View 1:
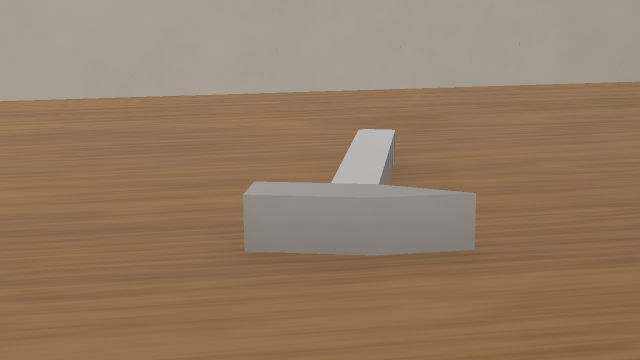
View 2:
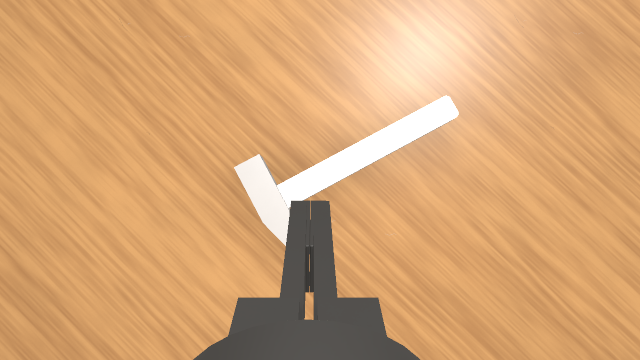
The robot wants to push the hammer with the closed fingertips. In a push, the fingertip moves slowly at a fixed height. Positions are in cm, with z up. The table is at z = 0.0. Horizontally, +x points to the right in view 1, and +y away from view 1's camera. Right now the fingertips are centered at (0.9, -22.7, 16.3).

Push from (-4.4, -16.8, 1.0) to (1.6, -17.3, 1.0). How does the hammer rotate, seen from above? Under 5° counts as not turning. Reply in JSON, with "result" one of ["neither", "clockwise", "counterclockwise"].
{"result": "clockwise"}
